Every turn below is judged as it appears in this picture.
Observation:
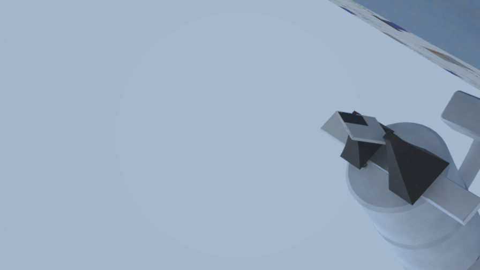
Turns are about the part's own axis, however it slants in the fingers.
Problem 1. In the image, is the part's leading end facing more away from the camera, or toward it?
toward
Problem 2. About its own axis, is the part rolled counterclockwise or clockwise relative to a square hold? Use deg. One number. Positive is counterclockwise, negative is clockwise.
-19
